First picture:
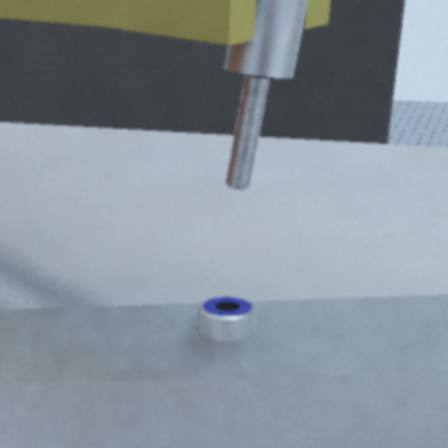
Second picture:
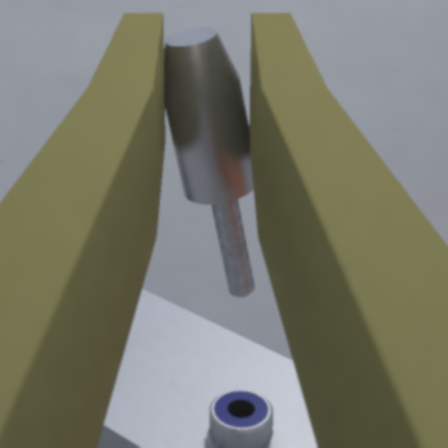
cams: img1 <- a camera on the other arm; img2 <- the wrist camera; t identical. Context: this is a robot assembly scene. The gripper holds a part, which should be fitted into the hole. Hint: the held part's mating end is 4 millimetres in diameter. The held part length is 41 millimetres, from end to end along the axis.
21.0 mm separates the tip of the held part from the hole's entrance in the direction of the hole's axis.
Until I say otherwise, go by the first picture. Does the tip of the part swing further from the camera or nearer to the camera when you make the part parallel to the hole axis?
further
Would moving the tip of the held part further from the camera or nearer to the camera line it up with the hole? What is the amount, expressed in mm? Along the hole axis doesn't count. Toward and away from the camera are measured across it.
0 mm
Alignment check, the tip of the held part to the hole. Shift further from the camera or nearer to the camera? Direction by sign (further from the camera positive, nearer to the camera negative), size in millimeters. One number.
0
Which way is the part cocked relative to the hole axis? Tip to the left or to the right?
left
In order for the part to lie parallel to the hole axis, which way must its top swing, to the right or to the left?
left
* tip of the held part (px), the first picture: (236, 188)
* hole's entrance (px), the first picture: (227, 306)
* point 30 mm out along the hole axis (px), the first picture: (236, 132)
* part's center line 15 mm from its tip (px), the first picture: (254, 92)
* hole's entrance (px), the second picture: (241, 408)
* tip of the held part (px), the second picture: (242, 292)
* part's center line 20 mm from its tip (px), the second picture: (218, 173)
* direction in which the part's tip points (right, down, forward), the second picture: [0.18, 0.92, 0.35]
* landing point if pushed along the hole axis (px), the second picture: (240, 406)
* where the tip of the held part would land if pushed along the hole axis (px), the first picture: (230, 307)
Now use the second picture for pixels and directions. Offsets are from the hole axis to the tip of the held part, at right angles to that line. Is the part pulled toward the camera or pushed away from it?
pushed
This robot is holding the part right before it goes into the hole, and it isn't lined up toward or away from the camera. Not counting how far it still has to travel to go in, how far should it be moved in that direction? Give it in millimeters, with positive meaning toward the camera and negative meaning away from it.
+1 mm
